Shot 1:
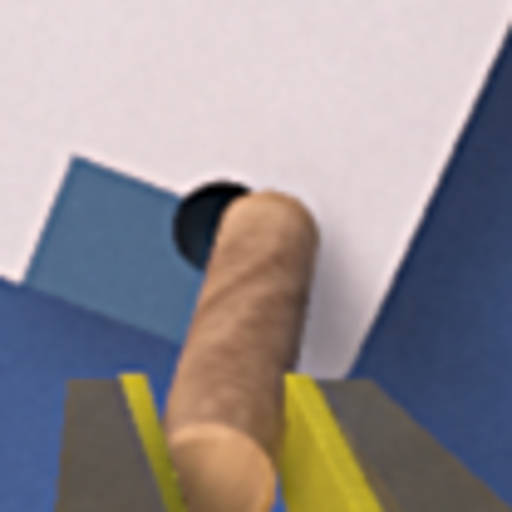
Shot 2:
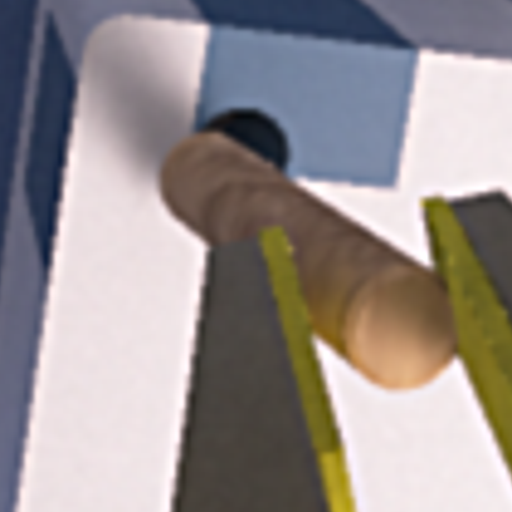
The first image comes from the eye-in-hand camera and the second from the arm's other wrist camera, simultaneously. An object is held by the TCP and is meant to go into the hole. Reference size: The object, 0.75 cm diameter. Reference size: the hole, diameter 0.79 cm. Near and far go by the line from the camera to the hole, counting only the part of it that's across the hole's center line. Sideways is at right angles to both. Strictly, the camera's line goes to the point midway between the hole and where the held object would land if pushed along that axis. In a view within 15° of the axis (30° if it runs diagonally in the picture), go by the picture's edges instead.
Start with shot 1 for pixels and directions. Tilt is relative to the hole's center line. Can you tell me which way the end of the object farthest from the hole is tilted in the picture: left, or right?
Left
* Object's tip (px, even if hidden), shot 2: x=202, y=179
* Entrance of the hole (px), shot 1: x=222, y=228
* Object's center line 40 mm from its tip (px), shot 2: x=394, y=320
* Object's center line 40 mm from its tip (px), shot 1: x=213, y=470
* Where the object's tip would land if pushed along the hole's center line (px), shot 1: x=268, y=225
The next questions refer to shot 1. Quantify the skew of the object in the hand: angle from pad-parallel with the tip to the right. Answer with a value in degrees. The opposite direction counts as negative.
14.0
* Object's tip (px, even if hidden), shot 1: x=270, y=234
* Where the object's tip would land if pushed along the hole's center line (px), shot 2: x=198, y=170
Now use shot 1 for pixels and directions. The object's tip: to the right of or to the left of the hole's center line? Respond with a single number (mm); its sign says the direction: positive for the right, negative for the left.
4
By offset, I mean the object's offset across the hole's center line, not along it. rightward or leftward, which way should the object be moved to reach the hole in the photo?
leftward
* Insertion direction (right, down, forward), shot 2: [-0.09, -0.18, 0.98]
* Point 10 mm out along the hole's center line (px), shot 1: x=228, y=271
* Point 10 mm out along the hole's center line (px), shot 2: x=263, y=193
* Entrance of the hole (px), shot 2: x=240, y=155
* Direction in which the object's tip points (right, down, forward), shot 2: [-0.22, -0.10, 0.97]
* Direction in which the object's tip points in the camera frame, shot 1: [0.24, -0.30, 0.92]
